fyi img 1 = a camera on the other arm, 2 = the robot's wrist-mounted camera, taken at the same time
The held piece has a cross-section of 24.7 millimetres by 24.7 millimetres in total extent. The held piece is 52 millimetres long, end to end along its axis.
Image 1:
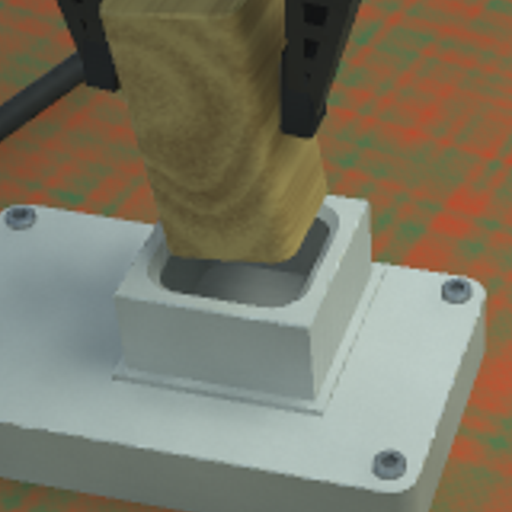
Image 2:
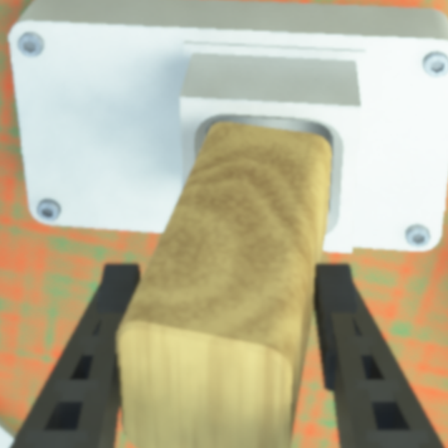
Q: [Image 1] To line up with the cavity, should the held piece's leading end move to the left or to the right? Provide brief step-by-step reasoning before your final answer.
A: Tip at [250, 220], cavity at [245, 245]
Gap along the axis ≈ 3.6 mm
Pushed straight in, it lands at [251, 235]
Its miss has a component of 7.6 px to the right
Scale that way ≈ 5.49 px/mm
Offset = 7.6 / 5.49 = 1.4 mm
So: left
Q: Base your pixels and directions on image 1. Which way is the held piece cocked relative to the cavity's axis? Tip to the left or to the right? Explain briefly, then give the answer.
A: Tip at [250, 220]
30 mm back along its center line: [215, 85]
If it were straight, that would be at [235, 89]
The difference has a component of 19.3 px to the left
At about 5.86 px/mm, that's 19.3 / 5.86 = 3.3 mm
Its tail end leans asin(3.3 / 30) = 6° that way, so its tip points to the right
So: right
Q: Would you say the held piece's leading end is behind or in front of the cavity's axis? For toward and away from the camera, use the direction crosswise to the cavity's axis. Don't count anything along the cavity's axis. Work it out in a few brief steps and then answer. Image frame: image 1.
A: Image 1: tip at [250, 220], cavity at [245, 245]
Image 2: tip at [268, 178], cavity at [267, 178]
Let g be the gap along the axis, d the offset away from image 1's camera, and s the offset to the right in image 1
s ≈ 1.4 mm
In image 1 it looks 4.4 mm out along the axis: 0.76 g + 0.65 d = 4.4
In image 2 it looks -0.1 mm out along the axis: 0.62 g - 0.7 d - 0.35 s = -0.1
Solving: g = 3.6 mm, d = 2.6 mm
So: behind
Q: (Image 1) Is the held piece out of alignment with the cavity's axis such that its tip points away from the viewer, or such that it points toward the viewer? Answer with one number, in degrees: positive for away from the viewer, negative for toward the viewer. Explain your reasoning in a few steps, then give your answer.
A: Tip at [250, 220]
30 mm back along its center line: [215, 85]
If it were straight, that would be at [235, 89]
The difference has a component of 7.3 px away from the viewer
At about 3.38 px/mm, that's 7.3 / 3.38 = 2.2 mm
Its tail end leans asin(2.2 / 30) = 4° that way, so its tip points toward the viewer
So: -4
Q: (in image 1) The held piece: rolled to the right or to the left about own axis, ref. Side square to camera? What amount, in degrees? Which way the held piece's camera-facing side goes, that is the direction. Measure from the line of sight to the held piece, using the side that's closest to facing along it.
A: left, 28°
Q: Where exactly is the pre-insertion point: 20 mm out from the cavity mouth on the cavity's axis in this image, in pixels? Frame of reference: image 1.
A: [235, 160]
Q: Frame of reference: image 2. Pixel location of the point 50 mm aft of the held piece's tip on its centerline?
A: [204, 394]
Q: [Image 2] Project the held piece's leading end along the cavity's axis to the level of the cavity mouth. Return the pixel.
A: [269, 166]
